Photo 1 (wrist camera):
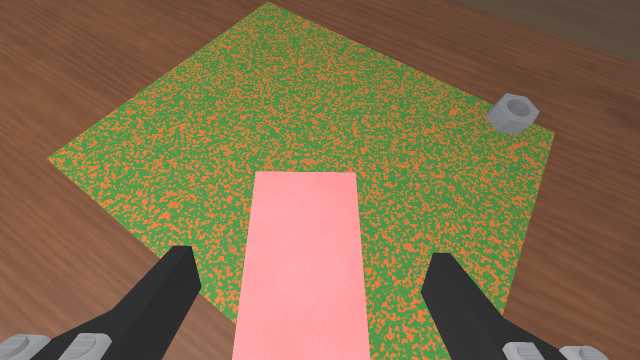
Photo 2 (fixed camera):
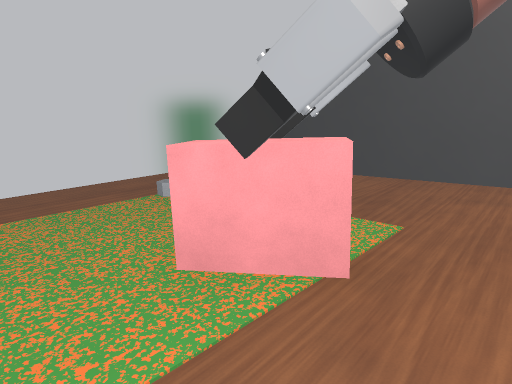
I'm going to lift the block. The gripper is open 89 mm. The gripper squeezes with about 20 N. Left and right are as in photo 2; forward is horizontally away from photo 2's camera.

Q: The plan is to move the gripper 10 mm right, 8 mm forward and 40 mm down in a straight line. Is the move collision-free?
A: Yes
